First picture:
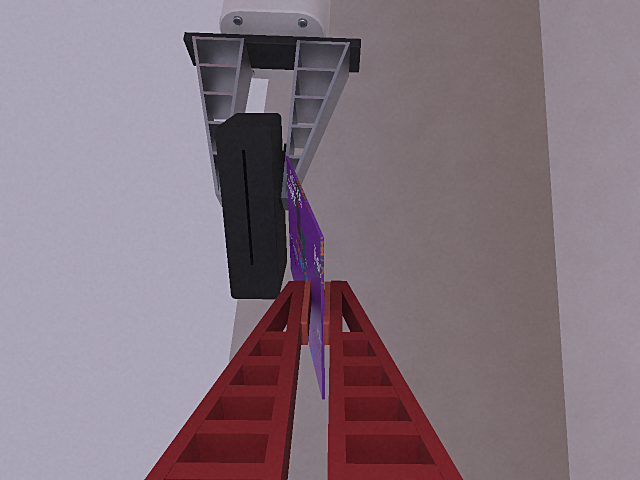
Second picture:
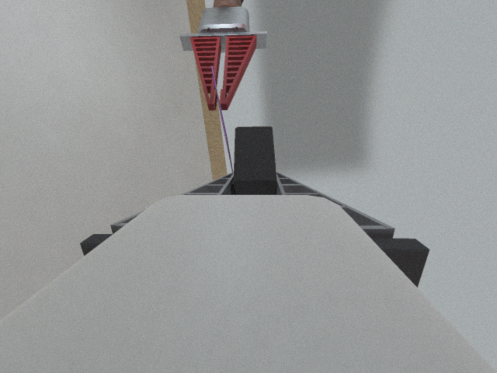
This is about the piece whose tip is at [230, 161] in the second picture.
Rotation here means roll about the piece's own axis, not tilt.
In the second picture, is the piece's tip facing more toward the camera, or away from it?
toward
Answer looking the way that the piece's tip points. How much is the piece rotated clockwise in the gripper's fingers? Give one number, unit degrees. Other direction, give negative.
0
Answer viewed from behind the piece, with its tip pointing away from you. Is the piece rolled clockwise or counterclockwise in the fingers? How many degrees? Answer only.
0°
